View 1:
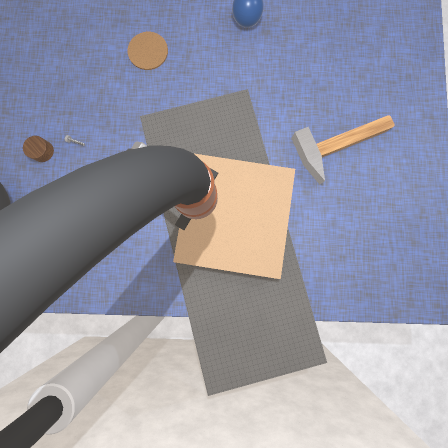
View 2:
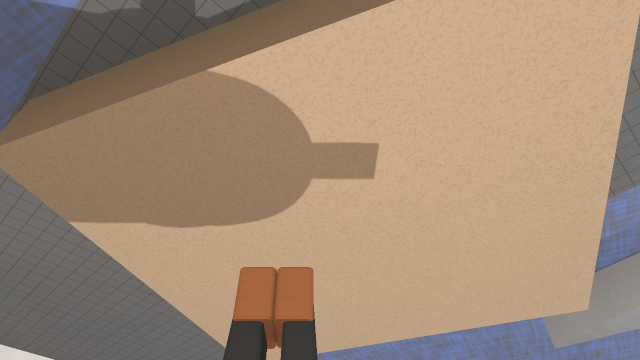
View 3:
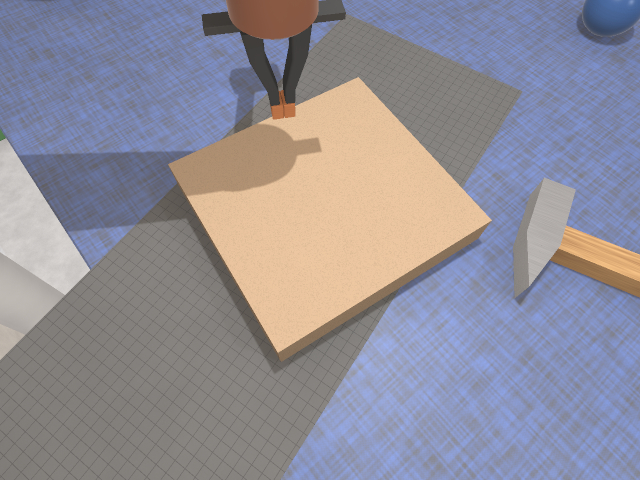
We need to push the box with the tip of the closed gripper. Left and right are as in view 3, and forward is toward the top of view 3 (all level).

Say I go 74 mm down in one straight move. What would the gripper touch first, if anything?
The box
